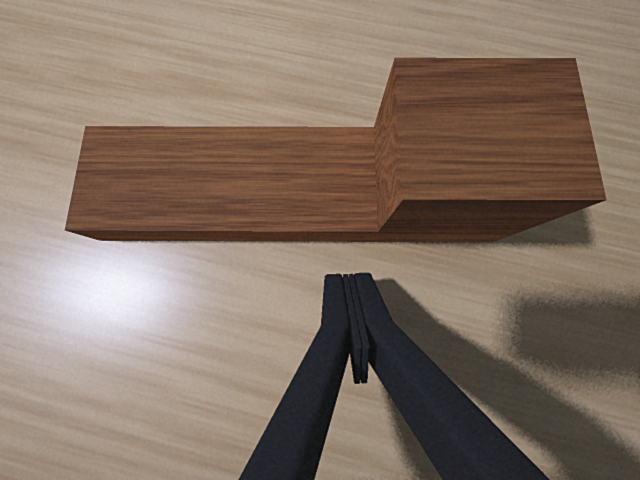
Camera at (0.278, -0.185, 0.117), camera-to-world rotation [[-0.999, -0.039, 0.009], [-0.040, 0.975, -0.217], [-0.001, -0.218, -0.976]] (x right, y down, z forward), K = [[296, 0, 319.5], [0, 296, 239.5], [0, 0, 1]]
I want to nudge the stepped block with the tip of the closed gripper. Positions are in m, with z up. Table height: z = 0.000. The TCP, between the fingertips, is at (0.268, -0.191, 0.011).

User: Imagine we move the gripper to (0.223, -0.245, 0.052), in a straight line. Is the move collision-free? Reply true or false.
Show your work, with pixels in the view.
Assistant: Path of the gripper's tip: (347, 289) to (542, 71)
Height above the table: 0.011 m to 0.052 m
After 0.022 m, a finger hits the stepped block at (412, 223).
Answer: false
